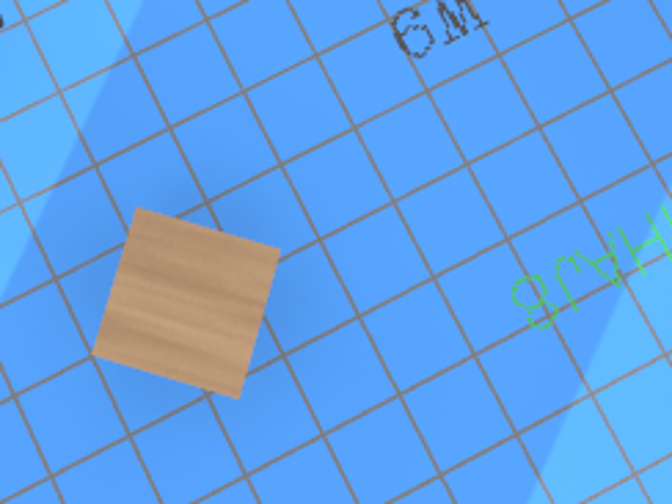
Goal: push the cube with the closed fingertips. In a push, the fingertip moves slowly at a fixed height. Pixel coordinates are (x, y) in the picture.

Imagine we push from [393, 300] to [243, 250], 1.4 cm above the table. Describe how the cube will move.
It slides, and turns counterclockwise by about 35° (seen from above).
